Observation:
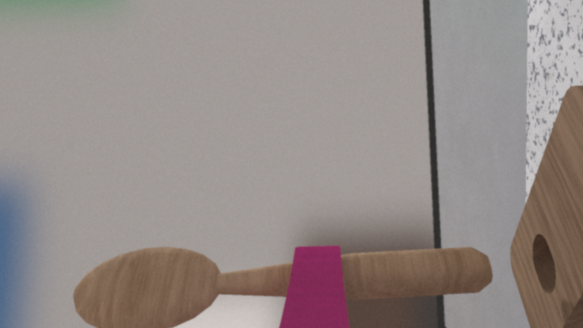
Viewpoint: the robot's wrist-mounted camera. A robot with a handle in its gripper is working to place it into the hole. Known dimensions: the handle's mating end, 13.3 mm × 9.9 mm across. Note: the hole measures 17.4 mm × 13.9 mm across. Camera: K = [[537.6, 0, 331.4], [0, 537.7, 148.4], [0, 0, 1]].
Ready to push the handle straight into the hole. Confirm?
Yes. It's lined up and straight, so slide it straight in.
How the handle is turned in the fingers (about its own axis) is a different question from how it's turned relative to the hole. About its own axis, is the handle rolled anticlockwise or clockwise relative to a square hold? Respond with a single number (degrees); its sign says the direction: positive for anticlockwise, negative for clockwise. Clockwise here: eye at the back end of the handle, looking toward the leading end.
-17
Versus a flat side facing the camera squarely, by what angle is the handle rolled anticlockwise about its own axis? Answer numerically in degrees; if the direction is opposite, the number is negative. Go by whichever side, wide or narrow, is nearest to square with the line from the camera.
+32
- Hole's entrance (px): (543, 263)
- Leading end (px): (488, 268)
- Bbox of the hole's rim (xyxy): [532, 234, 555, 293]
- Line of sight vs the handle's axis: 74 degrees
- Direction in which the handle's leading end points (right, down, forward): [1.00, -0.05, 0.01]
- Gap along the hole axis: 15.9 mm
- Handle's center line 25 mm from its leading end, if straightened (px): (401, 272)
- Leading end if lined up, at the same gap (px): (488, 265)
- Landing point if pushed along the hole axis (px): (543, 266)
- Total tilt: 1 degree
